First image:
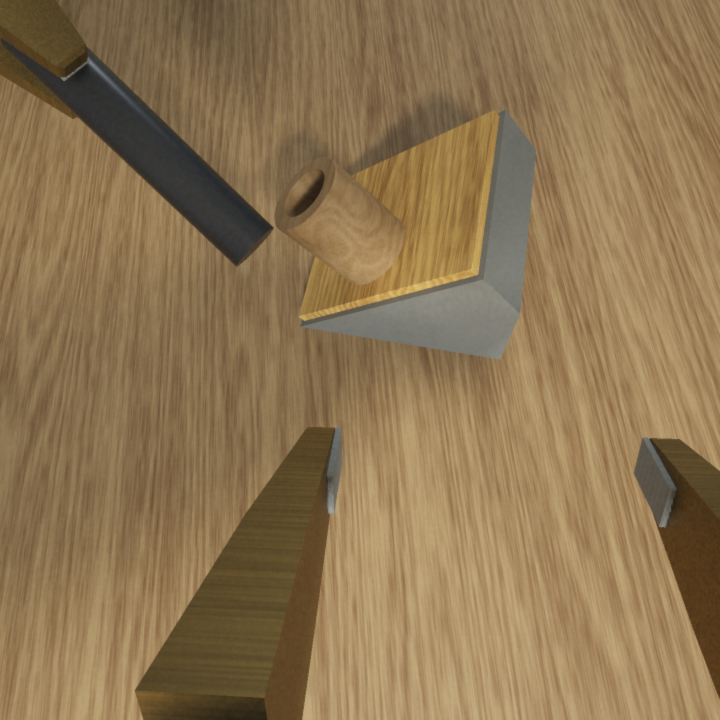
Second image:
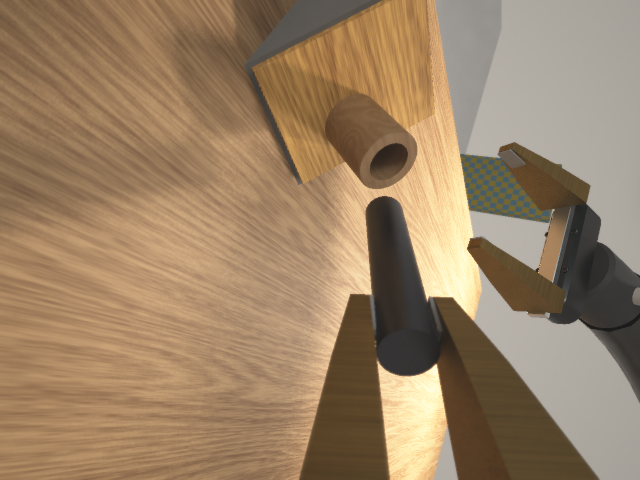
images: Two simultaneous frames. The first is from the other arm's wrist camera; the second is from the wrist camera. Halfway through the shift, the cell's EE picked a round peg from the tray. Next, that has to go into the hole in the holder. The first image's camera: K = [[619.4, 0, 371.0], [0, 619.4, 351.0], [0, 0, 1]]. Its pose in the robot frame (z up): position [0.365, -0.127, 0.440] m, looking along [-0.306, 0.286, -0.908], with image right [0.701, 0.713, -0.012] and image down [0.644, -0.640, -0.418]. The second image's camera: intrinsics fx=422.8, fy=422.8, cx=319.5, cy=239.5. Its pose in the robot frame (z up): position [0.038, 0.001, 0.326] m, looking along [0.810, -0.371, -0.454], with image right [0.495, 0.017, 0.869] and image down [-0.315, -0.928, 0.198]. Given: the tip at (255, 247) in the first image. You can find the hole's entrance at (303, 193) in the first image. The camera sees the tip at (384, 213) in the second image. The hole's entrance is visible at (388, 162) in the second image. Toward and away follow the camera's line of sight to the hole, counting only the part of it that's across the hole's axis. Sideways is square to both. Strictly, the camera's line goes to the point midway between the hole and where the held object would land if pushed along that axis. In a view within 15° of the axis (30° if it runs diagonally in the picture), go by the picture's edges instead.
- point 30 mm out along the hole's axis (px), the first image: (242, 142)
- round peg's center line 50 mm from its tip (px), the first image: (149, 146)
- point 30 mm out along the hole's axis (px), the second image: (422, 198)
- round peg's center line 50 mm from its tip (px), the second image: (392, 262)
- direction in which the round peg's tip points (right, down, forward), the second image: [0.06, -0.48, 0.88]
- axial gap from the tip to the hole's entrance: 6 mm
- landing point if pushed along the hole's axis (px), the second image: (378, 205)
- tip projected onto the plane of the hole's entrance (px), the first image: (268, 256)

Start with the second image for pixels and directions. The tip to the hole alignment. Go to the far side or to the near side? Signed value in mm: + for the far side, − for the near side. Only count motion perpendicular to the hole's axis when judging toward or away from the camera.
-21

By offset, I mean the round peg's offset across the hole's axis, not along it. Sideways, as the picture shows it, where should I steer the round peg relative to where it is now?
Further right

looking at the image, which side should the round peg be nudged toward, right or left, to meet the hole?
right

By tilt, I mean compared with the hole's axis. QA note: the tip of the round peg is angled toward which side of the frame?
Right

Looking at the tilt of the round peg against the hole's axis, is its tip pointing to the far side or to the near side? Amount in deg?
far side, 30.2°

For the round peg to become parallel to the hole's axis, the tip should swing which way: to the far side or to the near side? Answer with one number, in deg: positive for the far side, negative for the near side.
-30.2
